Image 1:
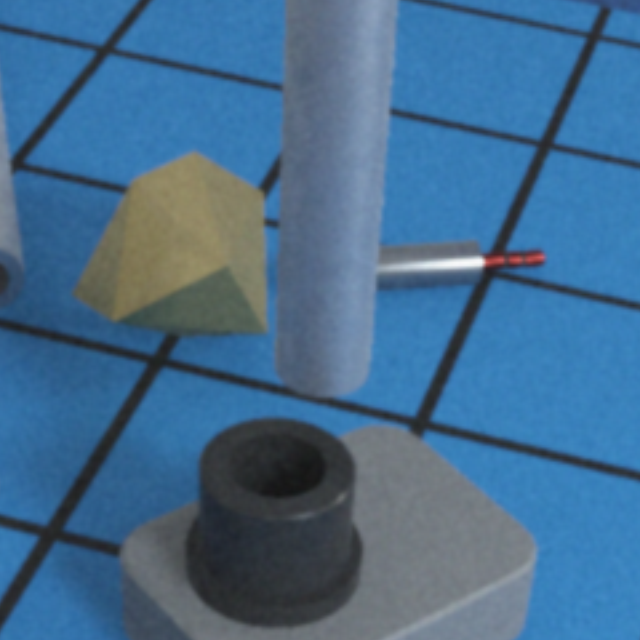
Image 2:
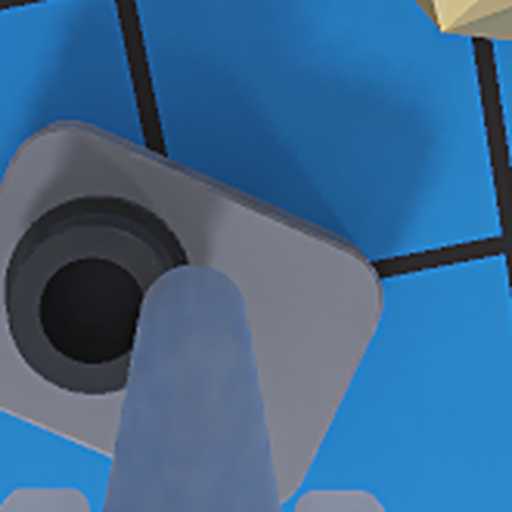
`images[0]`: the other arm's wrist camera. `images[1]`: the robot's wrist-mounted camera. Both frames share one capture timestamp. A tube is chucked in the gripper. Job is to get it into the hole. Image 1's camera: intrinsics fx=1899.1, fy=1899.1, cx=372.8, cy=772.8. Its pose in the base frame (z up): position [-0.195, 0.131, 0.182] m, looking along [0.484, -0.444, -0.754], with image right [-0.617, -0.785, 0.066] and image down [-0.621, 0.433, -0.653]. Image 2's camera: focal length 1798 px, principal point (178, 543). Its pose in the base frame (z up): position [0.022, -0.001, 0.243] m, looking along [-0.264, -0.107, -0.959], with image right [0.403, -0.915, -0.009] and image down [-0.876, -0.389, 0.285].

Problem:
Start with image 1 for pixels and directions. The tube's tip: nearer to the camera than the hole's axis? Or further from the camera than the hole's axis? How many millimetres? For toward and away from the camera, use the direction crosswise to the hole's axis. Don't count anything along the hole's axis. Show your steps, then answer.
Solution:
Tip at (321, 367), hole at (277, 465)
Gap along the axis ≈ 9.0 mm
Pushed straight in, it lands at (319, 414)
Its miss has a component of 52.9 px further from the camera
Scale that way ≈ 4.2 px/mm
Offset = 52.9 / 4.2 = 12.6 mm
=> further, 12.6 mm
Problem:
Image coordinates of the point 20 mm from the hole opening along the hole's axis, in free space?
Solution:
(281, 356)
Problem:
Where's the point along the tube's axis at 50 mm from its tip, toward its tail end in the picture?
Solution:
(338, 57)
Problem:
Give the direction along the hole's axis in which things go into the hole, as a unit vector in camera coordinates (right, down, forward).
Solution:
[-0.07, 0.65, 0.75]
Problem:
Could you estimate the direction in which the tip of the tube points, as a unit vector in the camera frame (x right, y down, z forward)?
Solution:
[-0.06, 0.65, 0.75]
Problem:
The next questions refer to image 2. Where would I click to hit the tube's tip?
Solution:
(193, 318)
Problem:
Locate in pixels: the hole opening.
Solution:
(92, 311)
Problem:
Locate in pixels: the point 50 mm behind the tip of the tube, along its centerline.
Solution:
(193, 394)
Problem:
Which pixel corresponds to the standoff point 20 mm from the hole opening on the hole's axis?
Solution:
(84, 336)
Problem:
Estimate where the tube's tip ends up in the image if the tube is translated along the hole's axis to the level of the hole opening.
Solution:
(193, 307)
